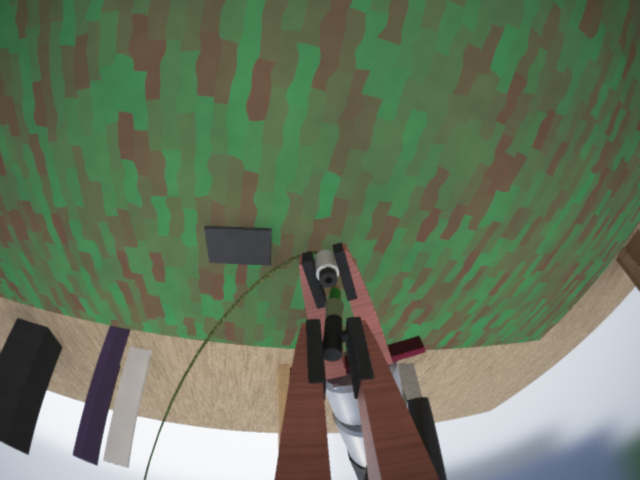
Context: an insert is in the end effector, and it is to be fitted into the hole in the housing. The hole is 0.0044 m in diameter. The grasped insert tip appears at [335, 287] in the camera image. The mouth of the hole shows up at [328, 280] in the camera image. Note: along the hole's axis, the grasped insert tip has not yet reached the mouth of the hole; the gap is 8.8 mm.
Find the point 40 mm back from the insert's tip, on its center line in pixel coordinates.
[332, 341]
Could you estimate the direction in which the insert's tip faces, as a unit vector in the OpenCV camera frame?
[0.10, -0.47, 0.88]
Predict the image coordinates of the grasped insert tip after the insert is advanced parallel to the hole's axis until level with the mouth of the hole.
[333, 278]
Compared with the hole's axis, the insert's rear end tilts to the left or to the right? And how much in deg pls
left, 8 degrees
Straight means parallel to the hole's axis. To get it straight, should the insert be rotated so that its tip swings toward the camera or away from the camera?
Toward the camera
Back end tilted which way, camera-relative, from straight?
Toward the camera.
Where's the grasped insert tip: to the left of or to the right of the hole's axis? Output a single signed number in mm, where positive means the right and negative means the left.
3.0
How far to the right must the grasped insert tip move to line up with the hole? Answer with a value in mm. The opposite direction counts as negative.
-3.0
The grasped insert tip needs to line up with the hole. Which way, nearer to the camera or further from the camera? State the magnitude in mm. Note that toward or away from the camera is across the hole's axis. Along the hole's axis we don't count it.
further, 0.7 mm
